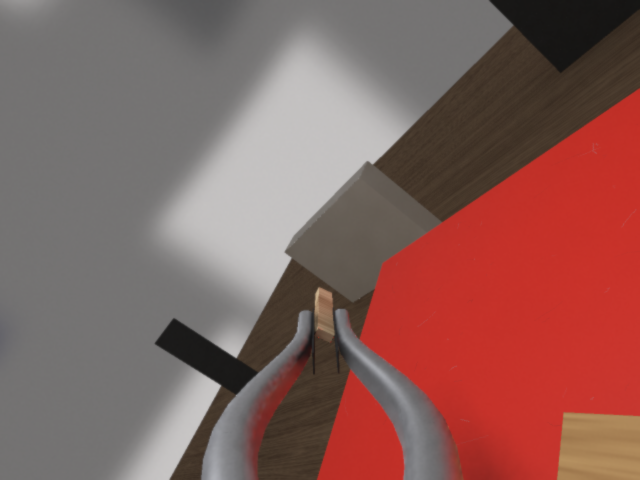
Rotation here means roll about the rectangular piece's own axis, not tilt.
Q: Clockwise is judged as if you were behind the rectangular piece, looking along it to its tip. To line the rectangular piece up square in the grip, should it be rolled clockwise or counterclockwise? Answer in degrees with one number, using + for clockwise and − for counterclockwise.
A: -29
